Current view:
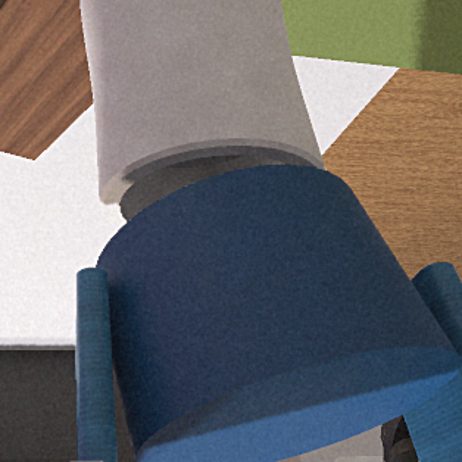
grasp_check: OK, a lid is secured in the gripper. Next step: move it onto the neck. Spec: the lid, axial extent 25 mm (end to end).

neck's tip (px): (211, 202)
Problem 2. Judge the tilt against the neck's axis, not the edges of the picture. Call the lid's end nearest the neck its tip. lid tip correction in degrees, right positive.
11
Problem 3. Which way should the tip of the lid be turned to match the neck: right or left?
Right
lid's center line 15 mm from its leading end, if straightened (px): (242, 349)
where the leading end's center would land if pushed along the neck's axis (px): (215, 199)
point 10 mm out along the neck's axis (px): (220, 259)
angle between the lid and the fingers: 10°
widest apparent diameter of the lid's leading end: 273 px
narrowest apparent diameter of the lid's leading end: 128 px
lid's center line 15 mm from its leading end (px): (262, 341)
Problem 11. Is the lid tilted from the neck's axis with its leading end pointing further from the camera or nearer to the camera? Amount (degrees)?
7° further
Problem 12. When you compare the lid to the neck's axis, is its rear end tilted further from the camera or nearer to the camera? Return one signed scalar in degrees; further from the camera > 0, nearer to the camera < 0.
-7
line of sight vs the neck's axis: 65°
